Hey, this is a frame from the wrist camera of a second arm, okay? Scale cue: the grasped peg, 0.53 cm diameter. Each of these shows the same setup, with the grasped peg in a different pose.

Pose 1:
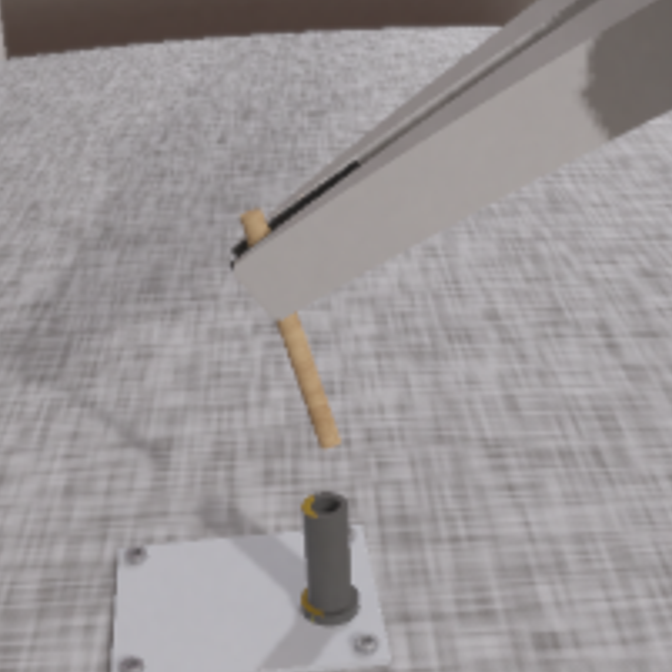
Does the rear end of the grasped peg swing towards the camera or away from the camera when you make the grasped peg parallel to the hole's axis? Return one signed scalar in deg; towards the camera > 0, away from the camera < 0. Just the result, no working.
8

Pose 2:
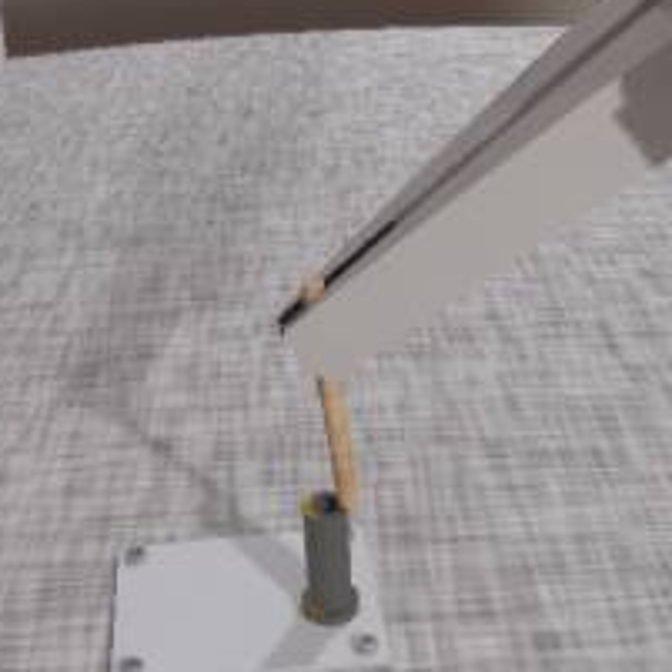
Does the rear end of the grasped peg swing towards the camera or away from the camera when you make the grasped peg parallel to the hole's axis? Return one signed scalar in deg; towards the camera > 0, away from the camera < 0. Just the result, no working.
2

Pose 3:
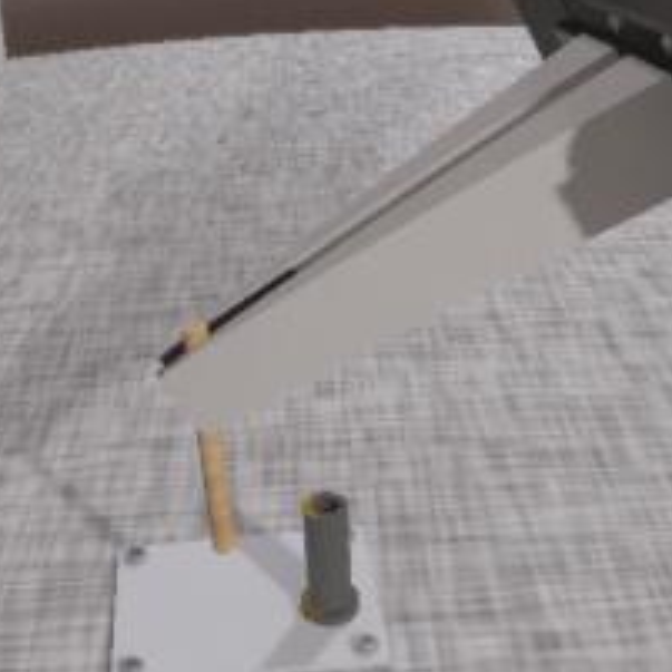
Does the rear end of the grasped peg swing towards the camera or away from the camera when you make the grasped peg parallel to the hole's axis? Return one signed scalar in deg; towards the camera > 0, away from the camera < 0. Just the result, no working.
-2

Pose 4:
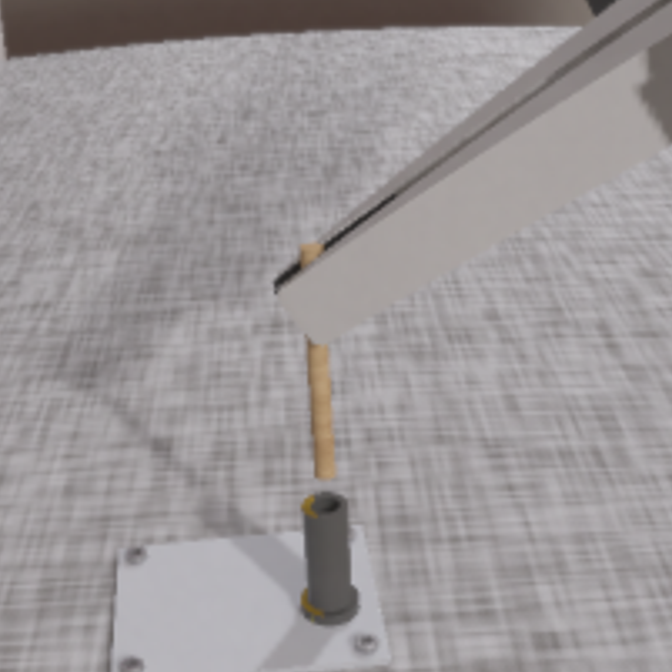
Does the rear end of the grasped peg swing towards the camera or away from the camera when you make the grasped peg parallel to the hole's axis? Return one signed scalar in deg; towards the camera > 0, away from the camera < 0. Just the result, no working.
6

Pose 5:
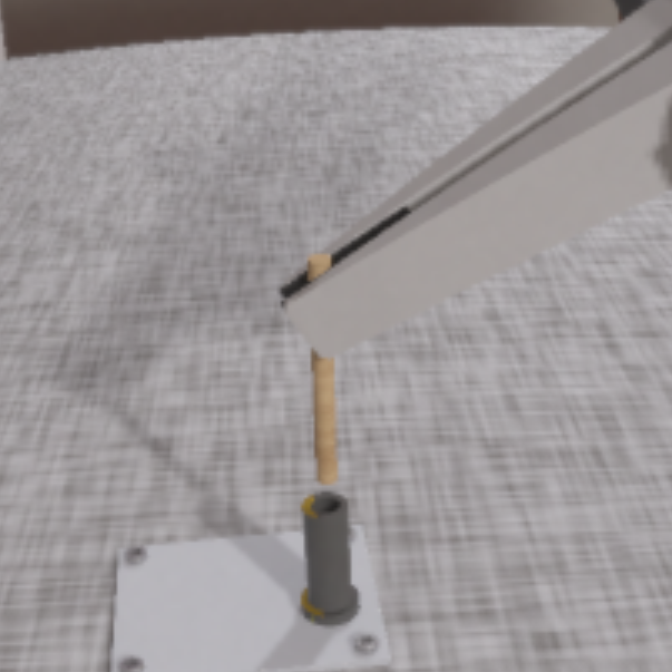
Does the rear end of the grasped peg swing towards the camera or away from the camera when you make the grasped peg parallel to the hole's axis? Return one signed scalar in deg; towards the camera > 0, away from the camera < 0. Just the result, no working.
0
